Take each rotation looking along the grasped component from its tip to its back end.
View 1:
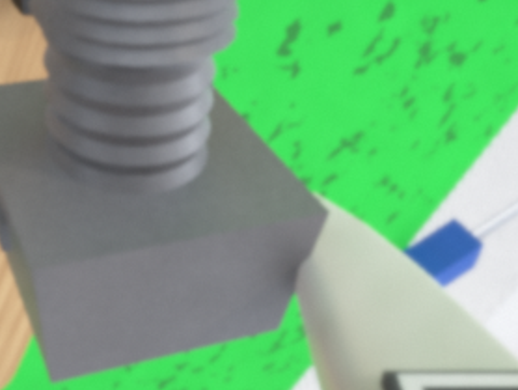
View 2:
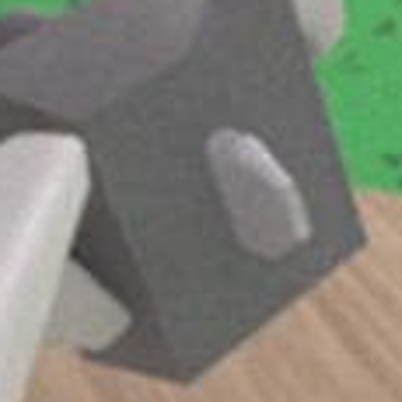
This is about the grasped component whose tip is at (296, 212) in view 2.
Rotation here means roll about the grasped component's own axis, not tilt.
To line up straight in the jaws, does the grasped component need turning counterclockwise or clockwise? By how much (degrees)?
19.6° counterclockwise
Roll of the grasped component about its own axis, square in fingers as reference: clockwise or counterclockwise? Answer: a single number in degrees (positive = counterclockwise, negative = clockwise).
-19.6
